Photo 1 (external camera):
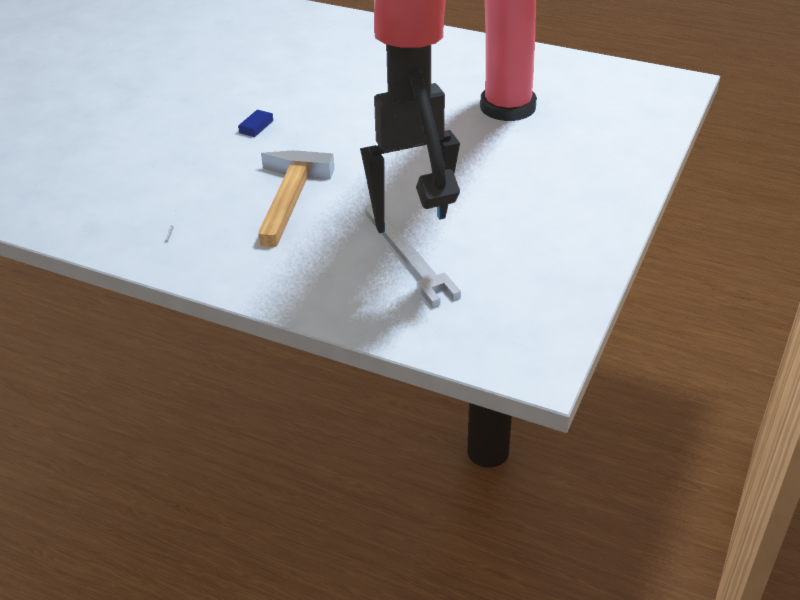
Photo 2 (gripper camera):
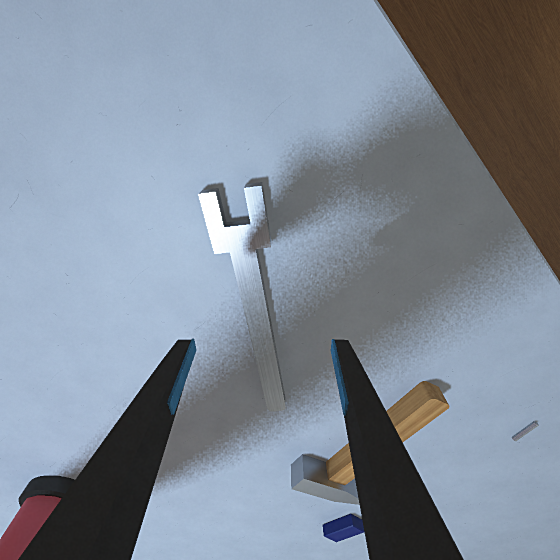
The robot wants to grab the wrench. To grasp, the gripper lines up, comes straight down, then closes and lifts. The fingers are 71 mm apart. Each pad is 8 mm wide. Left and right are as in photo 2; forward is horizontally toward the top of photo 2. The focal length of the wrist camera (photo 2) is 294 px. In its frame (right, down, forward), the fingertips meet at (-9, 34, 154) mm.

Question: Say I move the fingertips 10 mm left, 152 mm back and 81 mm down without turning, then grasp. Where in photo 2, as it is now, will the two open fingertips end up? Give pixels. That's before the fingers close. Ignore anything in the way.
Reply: (227, 401) and (296, 401)

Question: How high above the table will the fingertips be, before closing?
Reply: 4 mm

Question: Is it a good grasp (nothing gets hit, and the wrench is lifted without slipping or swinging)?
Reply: No

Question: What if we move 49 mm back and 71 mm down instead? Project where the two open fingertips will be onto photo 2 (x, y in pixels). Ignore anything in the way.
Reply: (226, 329) and (313, 329)

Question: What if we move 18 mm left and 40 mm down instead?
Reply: (183, 300) and (294, 300)

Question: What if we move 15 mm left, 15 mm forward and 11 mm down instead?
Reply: (168, 308) and (302, 308)

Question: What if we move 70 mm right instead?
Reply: (329, 344) and (466, 345)
